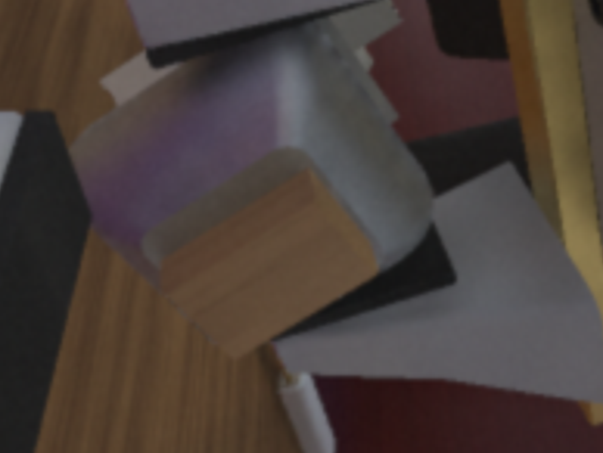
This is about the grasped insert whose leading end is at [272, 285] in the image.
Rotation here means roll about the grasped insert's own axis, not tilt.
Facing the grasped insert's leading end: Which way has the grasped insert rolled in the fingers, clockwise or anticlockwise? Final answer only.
Anticlockwise
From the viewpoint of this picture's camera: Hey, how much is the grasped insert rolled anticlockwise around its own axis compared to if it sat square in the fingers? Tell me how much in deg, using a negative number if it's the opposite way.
+17
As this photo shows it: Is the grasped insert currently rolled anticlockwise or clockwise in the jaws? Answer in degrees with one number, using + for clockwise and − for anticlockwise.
-17
